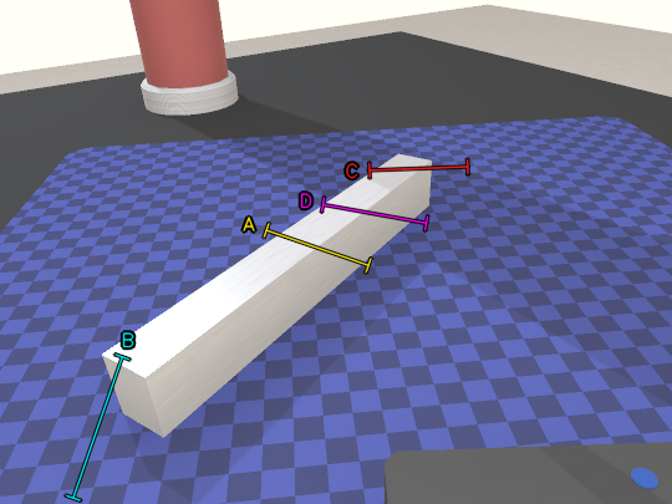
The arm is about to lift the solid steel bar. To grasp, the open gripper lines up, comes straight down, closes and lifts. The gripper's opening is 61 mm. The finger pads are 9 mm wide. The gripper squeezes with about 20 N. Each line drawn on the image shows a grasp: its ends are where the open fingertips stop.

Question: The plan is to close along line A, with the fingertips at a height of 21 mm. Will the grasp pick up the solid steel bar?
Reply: Yes
